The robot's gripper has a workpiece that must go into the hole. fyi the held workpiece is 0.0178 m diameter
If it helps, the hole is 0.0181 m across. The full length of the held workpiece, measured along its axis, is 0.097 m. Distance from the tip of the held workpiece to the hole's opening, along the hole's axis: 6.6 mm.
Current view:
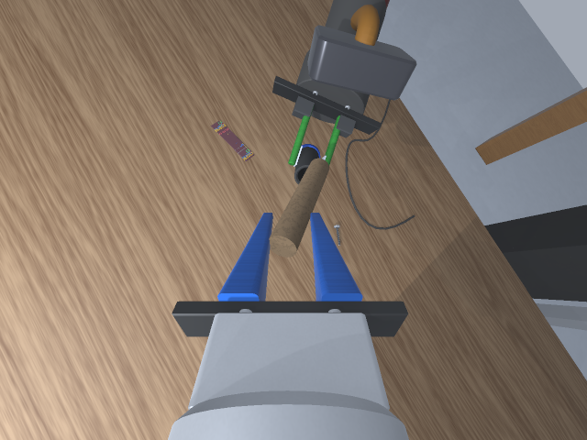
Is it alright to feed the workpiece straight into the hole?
No. Tilt the workpiece's back end 14.3° to the right, pivoting on its tip. Shift the workpiece 0.0113 m to the left and 0.0128 m away from the viewer. Then push it straight in.
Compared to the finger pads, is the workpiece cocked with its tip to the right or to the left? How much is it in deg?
Right, 17.8°
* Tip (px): (319, 167)
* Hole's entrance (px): (307, 176)
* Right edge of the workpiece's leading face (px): (329, 168)
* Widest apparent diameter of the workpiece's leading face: 20 px
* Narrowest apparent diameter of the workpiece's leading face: 18 px
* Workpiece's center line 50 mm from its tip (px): (304, 200)
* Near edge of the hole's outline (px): (306, 168)
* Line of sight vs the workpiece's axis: 30.2°
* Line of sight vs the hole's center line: 30.1°
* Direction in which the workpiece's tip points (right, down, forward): [0.31, -0.64, 0.71]
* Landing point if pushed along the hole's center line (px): (319, 164)
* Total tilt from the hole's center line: 14.3°
